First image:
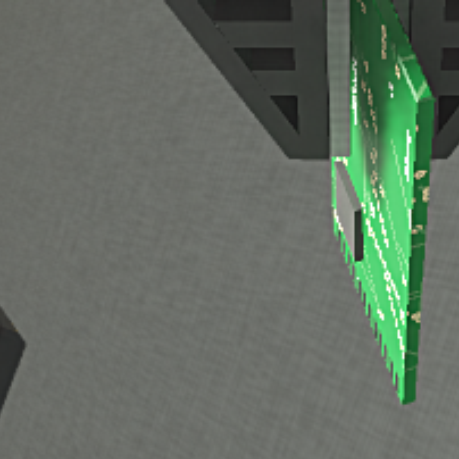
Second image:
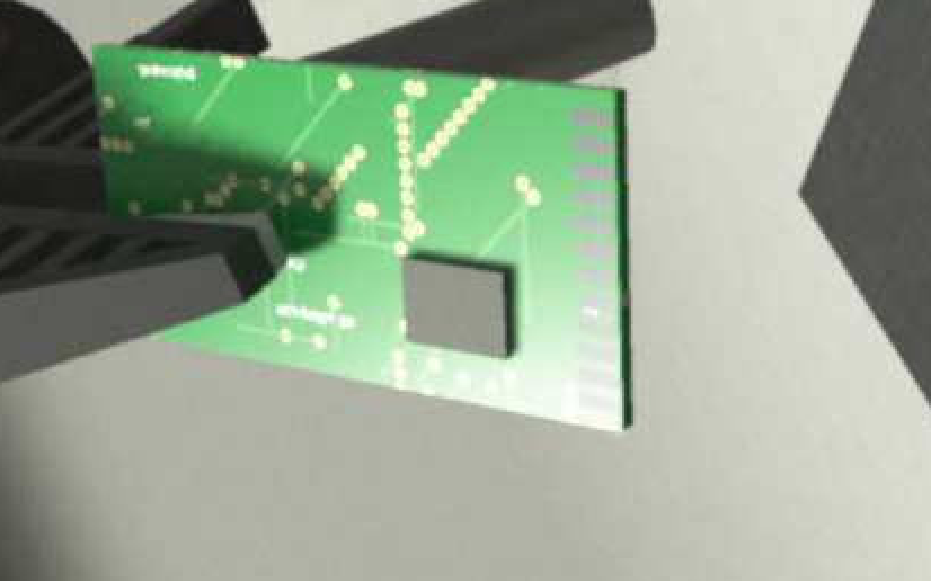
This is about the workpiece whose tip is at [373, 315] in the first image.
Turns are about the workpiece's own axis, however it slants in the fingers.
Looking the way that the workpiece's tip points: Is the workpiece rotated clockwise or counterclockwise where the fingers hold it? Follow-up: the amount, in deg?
Counterclockwise, 19 degrees

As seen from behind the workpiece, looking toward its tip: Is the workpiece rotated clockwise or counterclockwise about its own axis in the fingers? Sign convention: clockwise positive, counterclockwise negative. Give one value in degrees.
-19

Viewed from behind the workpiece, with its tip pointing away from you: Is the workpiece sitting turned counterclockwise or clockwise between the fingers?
Counterclockwise

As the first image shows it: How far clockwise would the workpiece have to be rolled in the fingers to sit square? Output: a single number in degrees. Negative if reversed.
19

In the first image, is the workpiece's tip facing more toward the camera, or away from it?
Away
